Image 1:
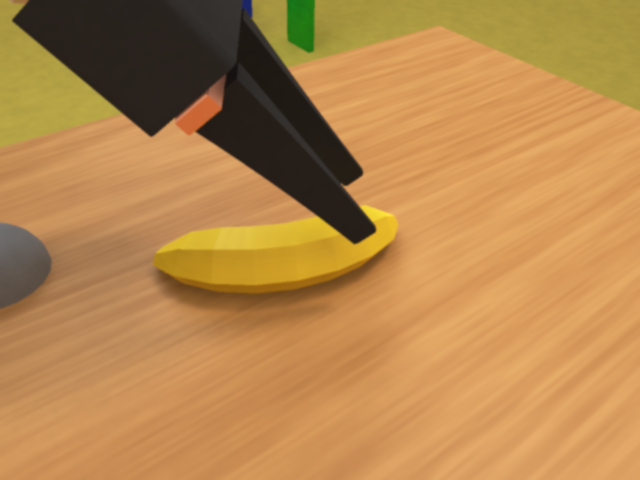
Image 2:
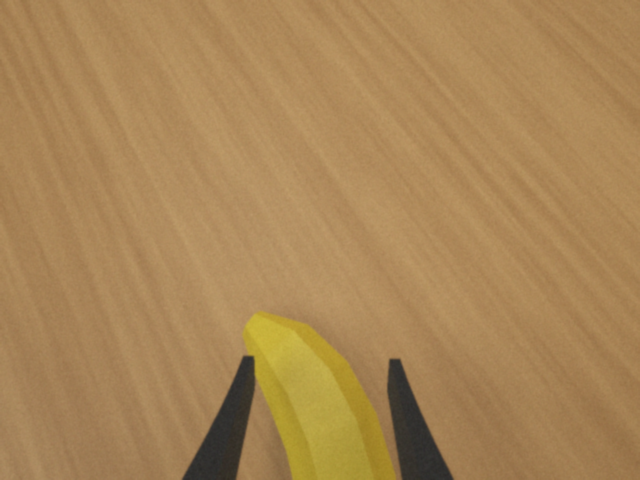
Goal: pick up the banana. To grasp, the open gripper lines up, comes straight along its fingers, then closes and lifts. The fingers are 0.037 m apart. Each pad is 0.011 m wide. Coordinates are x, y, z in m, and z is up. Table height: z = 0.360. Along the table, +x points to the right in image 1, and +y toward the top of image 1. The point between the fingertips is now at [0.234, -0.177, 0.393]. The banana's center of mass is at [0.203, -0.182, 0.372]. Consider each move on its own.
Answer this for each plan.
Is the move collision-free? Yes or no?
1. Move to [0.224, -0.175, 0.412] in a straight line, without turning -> Yes
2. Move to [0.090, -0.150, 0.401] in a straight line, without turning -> Yes
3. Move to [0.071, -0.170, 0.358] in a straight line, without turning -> No
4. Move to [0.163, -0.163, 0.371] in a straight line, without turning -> No
